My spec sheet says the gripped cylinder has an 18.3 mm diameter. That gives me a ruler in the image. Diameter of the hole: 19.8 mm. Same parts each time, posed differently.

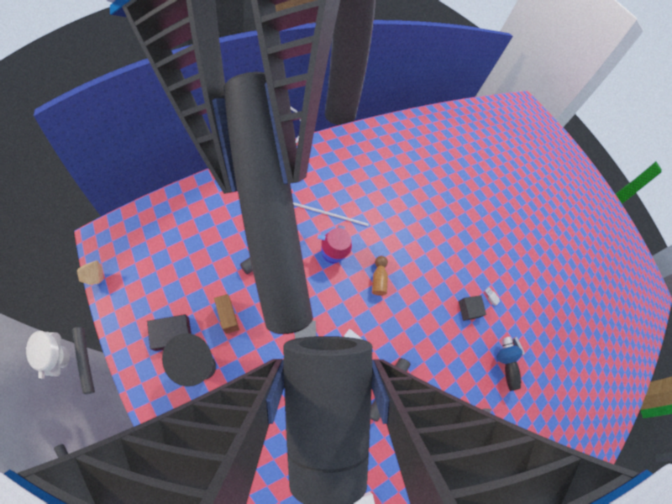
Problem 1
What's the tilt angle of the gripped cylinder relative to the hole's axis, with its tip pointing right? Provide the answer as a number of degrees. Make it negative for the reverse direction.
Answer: 10
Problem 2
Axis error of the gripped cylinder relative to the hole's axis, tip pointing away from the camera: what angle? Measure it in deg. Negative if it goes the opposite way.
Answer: 18

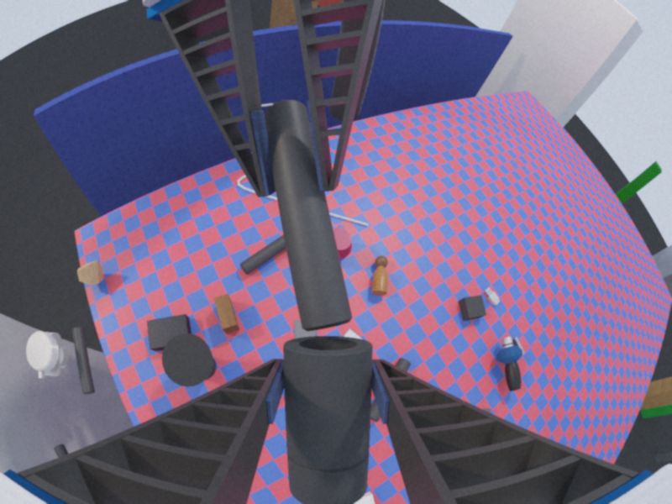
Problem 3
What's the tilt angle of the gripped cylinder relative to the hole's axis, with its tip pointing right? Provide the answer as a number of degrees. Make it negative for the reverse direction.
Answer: 12
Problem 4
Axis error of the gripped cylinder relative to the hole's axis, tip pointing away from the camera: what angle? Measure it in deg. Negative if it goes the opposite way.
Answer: -5

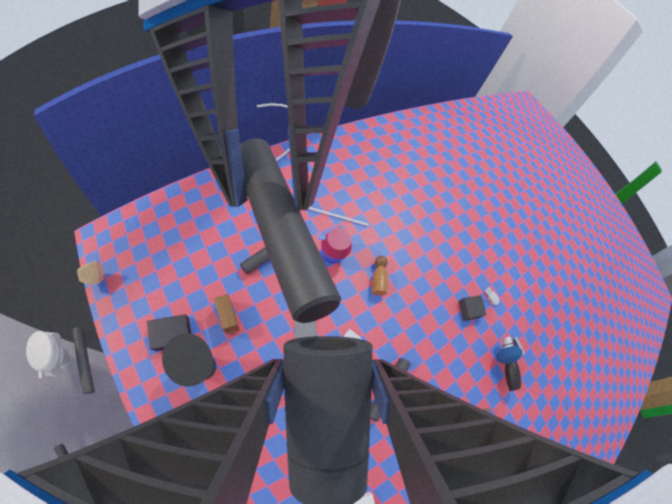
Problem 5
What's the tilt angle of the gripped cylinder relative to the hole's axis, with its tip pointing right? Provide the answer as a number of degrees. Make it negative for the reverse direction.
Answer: 23
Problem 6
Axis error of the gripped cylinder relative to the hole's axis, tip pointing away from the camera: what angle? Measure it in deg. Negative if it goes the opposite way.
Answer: -27

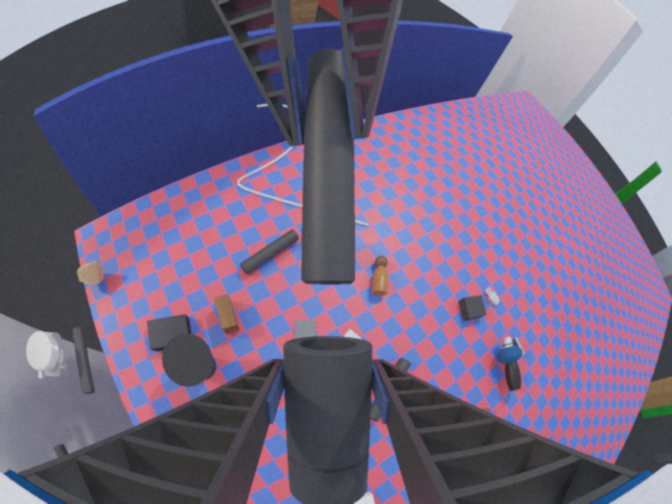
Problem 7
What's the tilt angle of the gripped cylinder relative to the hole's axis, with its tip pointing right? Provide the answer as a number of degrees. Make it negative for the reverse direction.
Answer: 0
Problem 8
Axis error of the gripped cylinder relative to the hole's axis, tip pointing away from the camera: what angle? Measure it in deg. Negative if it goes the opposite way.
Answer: 0

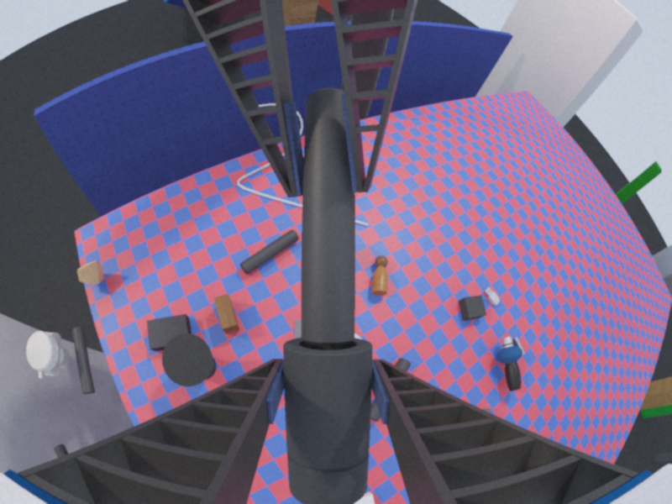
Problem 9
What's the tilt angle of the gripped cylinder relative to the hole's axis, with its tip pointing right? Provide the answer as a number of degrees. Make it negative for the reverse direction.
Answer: 0
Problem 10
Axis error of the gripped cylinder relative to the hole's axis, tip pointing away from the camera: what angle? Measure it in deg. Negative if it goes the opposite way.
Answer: 0
